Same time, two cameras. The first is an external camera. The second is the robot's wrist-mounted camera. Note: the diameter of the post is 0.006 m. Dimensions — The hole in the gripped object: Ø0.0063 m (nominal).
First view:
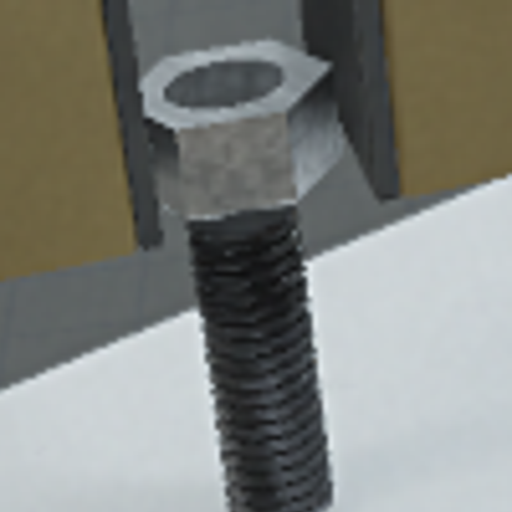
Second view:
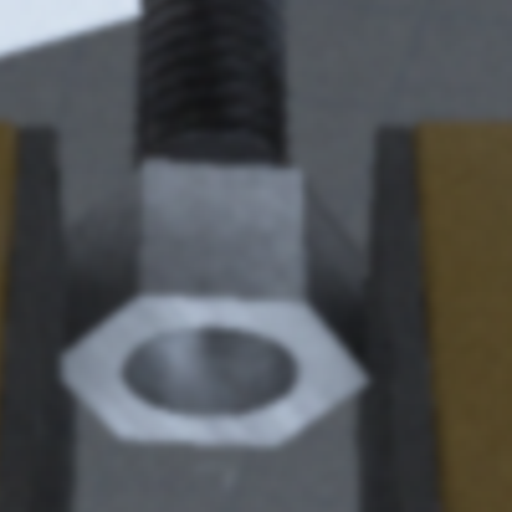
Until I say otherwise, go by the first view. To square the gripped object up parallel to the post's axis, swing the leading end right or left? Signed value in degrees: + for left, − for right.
0
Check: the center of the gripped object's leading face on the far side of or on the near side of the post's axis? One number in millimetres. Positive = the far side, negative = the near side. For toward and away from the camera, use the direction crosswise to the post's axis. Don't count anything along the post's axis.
0
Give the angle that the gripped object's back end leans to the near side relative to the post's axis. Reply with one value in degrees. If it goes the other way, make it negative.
0
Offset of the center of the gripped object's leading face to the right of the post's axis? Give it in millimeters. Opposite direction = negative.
0
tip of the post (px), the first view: (241, 211)
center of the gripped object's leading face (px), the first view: (237, 177)
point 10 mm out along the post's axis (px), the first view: (216, 26)
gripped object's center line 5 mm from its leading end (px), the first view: (224, 85)
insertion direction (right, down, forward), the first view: [0.17, 0.80, 0.58]
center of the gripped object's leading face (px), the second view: (211, 234)
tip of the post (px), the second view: (211, 184)
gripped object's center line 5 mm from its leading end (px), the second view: (210, 370)
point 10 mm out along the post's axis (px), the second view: (210, 459)
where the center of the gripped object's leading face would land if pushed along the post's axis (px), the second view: (211, 186)
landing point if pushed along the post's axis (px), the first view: (241, 212)
